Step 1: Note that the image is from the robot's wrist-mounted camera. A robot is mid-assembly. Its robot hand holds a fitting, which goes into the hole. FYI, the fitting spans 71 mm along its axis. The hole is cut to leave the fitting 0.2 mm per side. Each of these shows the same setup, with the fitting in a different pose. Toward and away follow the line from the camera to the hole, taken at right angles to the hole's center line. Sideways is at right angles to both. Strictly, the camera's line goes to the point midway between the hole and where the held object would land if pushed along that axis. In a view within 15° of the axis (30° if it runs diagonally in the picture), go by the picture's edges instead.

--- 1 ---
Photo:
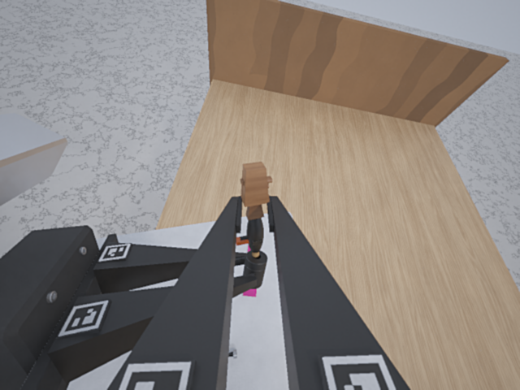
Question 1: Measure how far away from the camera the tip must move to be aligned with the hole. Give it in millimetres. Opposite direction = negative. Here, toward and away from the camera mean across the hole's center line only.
-1.1

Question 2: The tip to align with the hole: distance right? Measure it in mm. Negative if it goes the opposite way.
1.4

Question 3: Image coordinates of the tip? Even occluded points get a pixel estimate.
[255, 254]

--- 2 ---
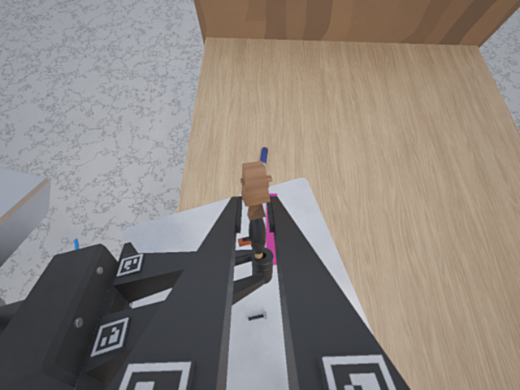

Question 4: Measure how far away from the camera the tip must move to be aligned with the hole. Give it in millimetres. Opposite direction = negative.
0.4

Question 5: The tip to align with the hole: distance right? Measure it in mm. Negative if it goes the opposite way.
2.9

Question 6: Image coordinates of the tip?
[258, 255]

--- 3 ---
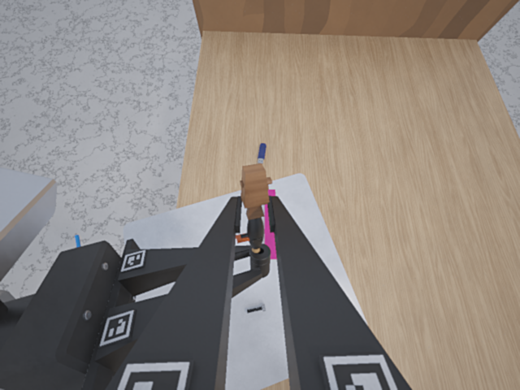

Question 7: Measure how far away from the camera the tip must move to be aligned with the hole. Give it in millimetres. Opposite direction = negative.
1.4

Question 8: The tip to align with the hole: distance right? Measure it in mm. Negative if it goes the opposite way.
3.1

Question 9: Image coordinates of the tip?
[256, 249]

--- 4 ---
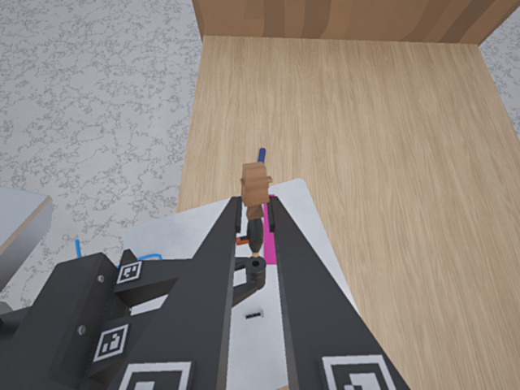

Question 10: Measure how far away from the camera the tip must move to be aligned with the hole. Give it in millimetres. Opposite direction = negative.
0.0

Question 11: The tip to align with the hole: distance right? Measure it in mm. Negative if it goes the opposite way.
0.0

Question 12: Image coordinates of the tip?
[255, 254]

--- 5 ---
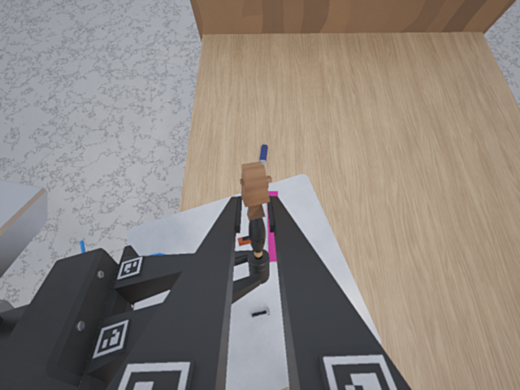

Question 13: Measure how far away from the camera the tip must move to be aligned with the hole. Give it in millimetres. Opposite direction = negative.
0.0

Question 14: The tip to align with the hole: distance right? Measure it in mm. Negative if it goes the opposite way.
0.0

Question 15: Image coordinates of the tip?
[258, 254]

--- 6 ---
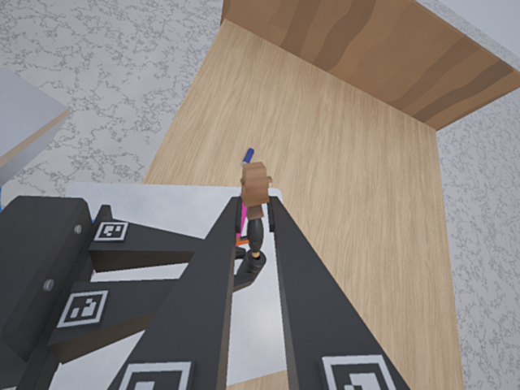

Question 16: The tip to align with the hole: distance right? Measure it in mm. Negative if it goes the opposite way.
1.8

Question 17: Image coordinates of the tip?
[255, 254]

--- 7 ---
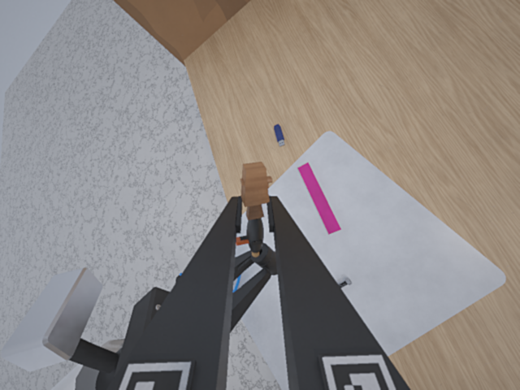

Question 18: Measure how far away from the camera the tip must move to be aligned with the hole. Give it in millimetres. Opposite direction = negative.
3.4

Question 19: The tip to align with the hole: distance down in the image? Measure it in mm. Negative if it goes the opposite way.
-2.8

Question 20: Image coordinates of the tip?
[255, 254]

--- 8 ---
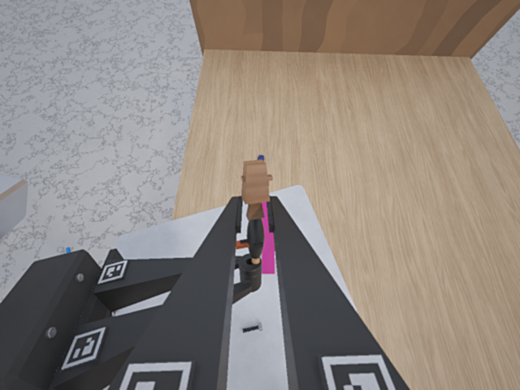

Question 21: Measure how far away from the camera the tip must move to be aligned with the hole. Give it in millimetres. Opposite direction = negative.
0.0

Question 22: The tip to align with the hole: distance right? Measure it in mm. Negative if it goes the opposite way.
-3.9

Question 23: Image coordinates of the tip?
[255, 260]
